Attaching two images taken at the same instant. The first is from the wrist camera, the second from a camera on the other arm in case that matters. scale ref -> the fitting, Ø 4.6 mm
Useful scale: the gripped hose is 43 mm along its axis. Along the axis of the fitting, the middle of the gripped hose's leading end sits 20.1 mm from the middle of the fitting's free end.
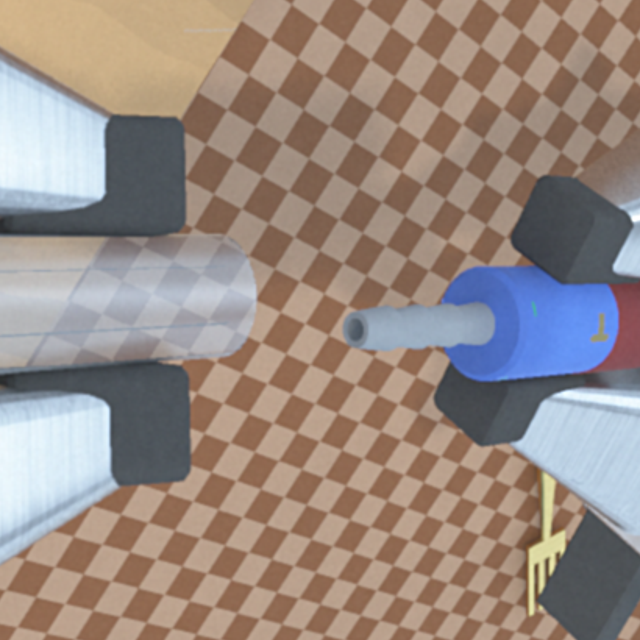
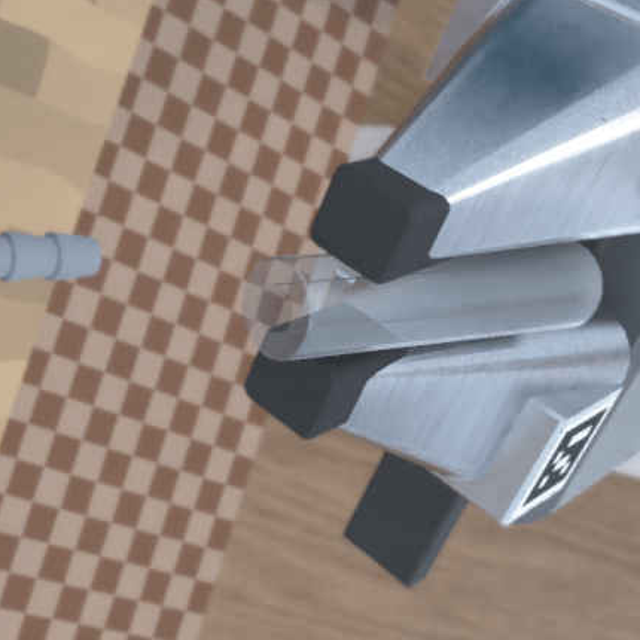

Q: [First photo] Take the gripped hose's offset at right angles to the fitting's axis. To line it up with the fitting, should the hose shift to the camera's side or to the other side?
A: the other side

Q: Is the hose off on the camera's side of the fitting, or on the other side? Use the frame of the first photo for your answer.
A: the camera's side

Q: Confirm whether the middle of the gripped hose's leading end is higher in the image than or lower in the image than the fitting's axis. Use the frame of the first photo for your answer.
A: higher

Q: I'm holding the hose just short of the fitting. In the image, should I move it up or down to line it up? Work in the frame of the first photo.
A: down

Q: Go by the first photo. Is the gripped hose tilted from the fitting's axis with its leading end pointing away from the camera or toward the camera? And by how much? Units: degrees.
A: toward, 4 deg

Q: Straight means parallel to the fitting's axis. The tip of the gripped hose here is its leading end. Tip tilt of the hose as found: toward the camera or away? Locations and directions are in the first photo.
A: As found, the tip is tilted 4° toward the camera.
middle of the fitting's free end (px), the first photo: (355, 329)
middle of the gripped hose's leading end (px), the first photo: (221, 295)
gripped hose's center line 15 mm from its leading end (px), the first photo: (65, 301)
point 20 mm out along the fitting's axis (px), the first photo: (193, 337)
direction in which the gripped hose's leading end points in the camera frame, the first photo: [0.77, -0.03, 0.64]
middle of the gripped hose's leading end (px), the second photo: (274, 308)
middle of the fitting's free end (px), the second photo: (91, 256)
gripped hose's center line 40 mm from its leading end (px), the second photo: (546, 284)
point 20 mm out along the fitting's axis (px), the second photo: (264, 255)
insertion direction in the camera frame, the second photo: [-0.90, 0.00, -0.43]
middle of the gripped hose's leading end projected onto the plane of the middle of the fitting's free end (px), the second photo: (99, 313)
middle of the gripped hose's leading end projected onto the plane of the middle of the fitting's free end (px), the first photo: (385, 291)

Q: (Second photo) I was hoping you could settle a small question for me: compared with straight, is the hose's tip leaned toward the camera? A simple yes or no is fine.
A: Yes

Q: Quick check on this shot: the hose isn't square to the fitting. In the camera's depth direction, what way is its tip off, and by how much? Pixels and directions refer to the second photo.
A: Toward the camera, 3°
